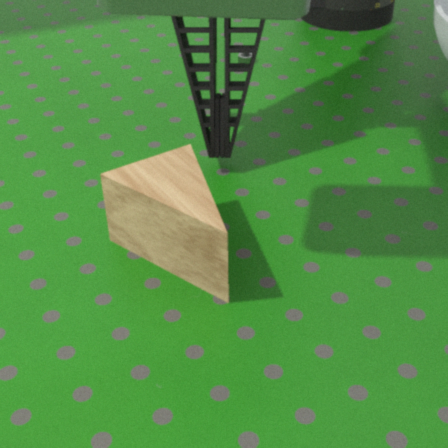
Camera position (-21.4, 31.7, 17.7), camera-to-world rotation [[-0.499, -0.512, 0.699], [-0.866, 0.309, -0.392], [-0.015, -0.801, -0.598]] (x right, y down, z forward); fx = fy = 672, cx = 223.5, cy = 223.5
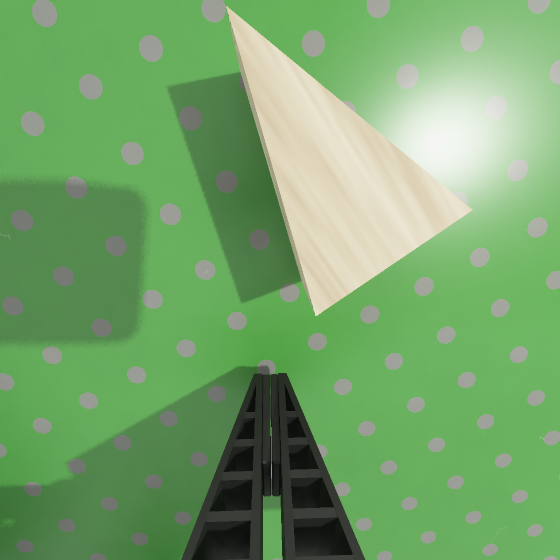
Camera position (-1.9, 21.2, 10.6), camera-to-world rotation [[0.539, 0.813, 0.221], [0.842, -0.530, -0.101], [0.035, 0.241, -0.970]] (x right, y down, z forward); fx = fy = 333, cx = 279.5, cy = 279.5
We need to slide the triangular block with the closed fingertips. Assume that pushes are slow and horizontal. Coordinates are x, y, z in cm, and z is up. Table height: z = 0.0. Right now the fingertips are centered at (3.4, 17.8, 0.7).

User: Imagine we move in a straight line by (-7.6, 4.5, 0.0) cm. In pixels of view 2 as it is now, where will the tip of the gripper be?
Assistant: (255, 102)

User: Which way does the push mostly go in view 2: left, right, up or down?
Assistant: up

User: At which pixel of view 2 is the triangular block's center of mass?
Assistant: (329, 190)

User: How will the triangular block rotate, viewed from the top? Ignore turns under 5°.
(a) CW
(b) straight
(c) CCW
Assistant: a

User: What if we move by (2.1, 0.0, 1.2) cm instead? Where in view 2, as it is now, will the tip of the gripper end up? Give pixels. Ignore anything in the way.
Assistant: (307, 462)

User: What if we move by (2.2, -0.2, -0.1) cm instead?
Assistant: (298, 437)
